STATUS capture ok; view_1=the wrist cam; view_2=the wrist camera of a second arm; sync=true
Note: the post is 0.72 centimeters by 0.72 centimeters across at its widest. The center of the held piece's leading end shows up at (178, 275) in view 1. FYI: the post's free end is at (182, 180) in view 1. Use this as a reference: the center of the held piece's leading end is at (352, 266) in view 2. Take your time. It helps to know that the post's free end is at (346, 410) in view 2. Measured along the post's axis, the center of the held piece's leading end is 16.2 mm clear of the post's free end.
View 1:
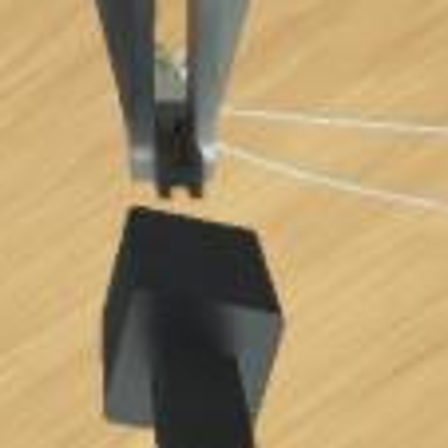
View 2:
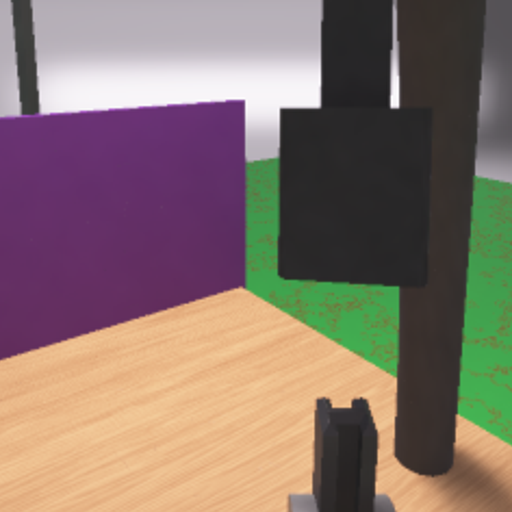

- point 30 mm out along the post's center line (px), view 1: (203, 239)
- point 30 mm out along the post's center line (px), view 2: (356, 194)
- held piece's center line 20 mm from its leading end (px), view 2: (354, 125)
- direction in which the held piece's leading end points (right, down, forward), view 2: [-0.01, 1.00, 0.06]
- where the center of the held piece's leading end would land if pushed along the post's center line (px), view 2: (347, 366)
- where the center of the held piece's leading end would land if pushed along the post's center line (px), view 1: (169, 240)
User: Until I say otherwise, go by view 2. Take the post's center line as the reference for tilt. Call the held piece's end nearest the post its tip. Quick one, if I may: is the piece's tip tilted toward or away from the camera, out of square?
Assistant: Toward
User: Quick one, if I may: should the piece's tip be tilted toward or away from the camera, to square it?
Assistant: Away
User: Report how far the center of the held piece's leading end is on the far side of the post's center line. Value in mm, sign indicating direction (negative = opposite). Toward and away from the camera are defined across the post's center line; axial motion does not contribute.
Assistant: 9.8
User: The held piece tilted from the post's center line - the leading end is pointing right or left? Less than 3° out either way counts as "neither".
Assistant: neither
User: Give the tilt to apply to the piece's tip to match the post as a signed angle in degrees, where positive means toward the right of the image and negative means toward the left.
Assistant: -1.6°
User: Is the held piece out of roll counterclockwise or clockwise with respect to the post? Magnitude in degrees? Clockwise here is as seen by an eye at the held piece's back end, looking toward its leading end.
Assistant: 12.0° clockwise
